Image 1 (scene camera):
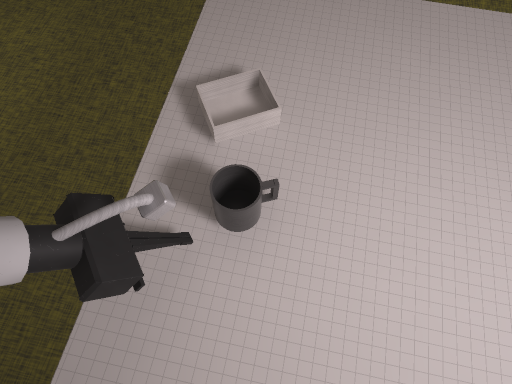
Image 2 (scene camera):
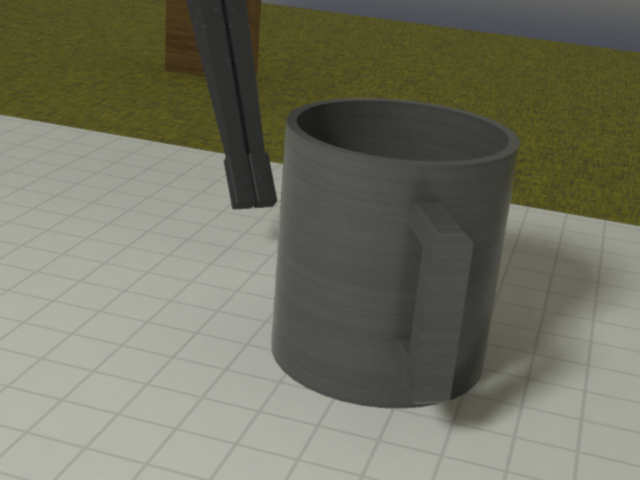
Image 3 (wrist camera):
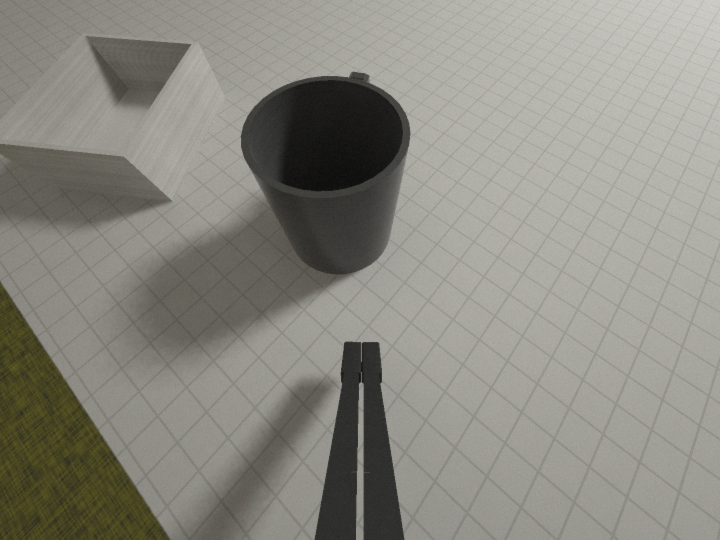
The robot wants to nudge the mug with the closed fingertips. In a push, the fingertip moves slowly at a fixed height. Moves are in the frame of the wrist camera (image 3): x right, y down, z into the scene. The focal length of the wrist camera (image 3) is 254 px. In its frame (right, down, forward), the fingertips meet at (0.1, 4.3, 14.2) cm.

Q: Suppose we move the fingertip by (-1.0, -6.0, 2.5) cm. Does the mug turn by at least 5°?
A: No.

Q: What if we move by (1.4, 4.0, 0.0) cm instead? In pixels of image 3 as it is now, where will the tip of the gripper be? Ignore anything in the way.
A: (386, 419)

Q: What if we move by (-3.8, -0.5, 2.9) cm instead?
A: (304, 326)

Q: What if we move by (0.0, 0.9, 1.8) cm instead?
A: (361, 352)

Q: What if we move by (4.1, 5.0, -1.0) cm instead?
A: (440, 450)
